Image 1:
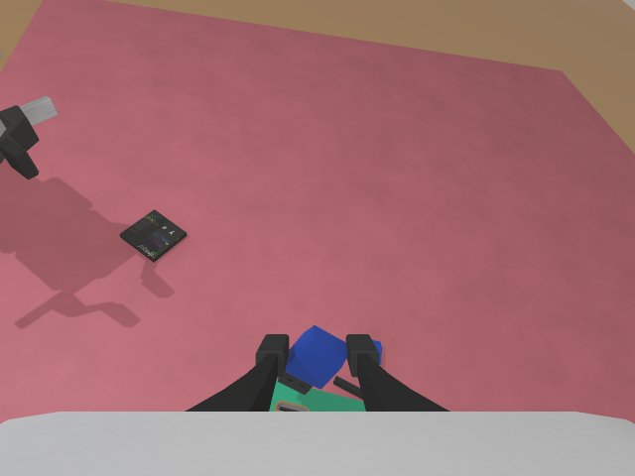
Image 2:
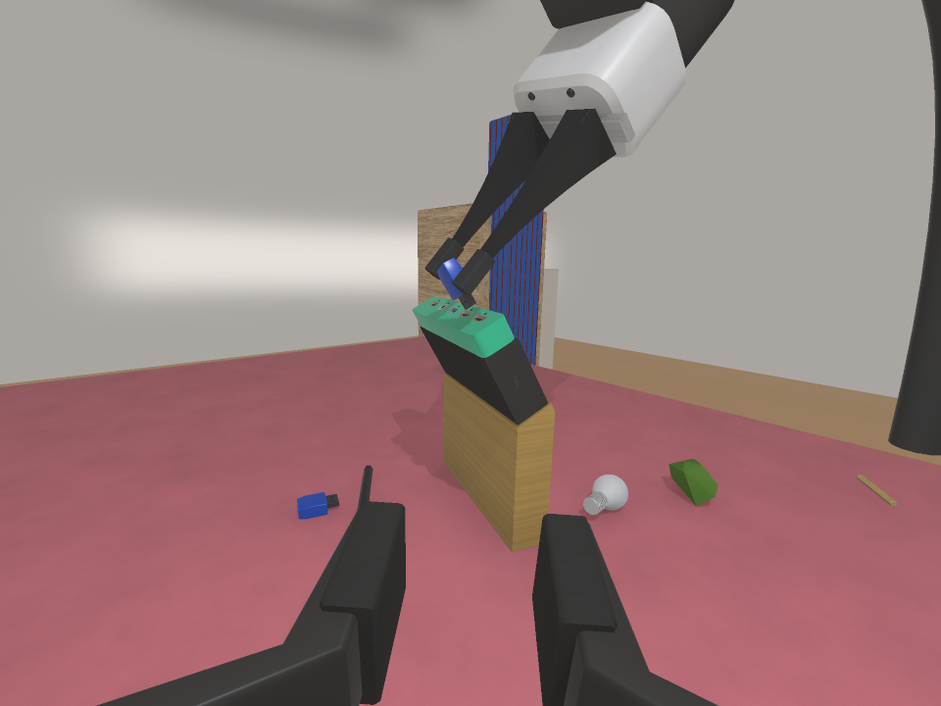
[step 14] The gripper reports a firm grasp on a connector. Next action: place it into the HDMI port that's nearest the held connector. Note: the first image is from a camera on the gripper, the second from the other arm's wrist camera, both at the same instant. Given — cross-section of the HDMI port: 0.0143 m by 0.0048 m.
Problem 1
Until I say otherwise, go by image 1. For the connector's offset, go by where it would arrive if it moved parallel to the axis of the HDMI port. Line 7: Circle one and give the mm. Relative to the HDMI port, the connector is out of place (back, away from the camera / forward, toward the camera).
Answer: Back, away from the camera, 2.4 mm
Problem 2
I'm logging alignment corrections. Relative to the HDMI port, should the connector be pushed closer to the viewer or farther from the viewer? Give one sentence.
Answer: It should be pushed closer to the viewer.
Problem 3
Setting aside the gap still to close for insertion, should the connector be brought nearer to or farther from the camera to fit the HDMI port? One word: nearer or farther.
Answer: nearer
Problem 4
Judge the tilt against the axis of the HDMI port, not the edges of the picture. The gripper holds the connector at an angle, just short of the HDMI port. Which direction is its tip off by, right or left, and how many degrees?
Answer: Left, 18.2 degrees
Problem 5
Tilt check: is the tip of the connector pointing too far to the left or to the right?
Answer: left
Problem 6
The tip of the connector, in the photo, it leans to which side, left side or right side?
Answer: left
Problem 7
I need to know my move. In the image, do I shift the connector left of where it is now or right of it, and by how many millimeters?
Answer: Right of it, 4.1 mm
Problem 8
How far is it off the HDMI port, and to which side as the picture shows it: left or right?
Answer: 4.1 mm to the left
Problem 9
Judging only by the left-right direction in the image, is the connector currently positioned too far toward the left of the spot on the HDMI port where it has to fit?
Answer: Yes
